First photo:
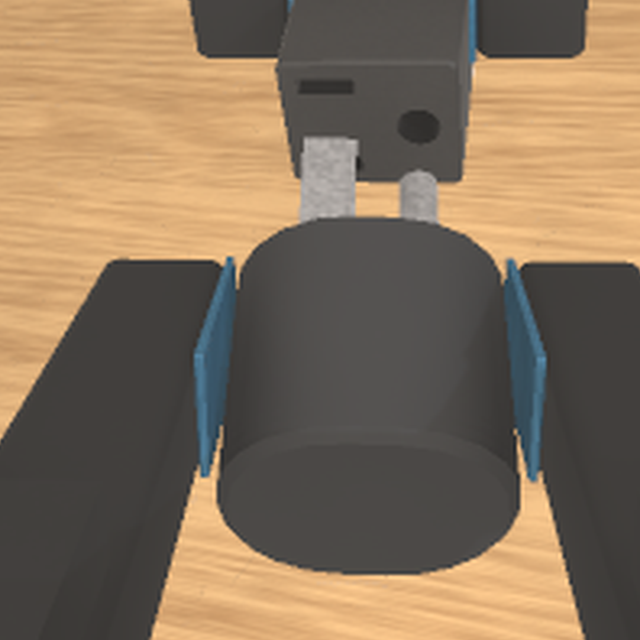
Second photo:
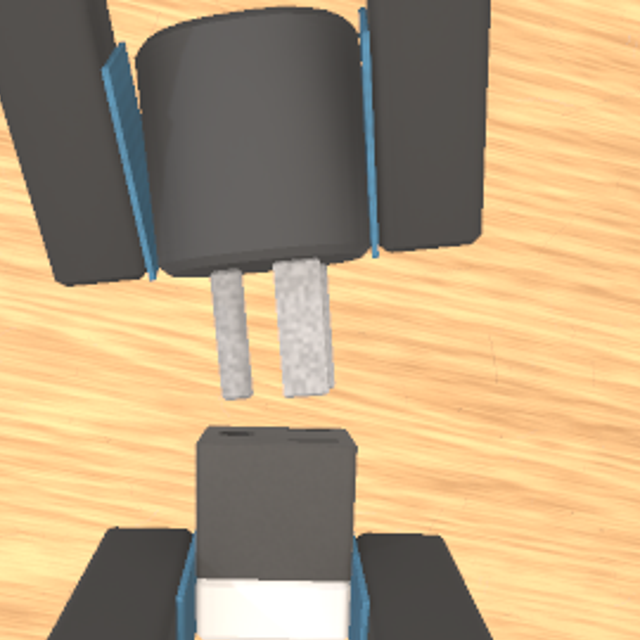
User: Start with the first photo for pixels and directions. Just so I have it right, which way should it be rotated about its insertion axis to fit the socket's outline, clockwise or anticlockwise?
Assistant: Anticlockwise

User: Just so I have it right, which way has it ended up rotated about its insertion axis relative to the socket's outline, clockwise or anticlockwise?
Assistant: Clockwise

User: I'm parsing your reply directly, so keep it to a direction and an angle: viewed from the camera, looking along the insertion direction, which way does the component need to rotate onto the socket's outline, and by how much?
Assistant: counterclockwise 8°

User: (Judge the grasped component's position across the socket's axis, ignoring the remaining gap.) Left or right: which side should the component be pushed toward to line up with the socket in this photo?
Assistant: left

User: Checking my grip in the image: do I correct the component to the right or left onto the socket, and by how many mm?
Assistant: Left, 1.0 mm

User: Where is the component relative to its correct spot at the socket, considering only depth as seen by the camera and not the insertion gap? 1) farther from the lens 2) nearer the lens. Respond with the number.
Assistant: 1

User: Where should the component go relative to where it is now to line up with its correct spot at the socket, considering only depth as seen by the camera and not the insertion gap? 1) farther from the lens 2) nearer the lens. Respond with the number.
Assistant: 2

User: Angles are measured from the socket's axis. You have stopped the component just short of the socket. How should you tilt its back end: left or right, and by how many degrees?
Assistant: Left, 6°

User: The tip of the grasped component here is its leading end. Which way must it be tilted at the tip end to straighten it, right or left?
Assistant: right
